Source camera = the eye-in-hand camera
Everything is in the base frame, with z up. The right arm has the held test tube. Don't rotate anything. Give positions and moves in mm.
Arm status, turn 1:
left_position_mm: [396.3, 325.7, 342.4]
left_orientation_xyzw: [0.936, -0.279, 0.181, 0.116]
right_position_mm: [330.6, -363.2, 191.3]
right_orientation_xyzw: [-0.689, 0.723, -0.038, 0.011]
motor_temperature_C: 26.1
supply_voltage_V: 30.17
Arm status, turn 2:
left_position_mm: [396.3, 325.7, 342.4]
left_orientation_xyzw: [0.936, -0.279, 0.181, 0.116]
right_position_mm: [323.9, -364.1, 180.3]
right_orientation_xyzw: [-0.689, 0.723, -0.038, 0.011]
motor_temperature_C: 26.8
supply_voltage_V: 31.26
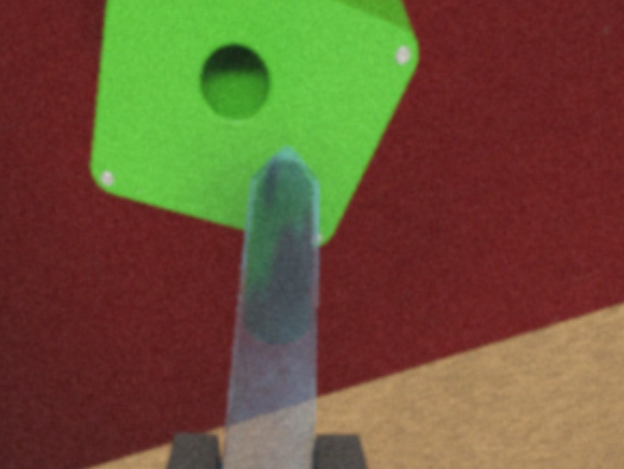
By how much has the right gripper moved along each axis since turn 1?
[-6.7, -0.9, -11.0]
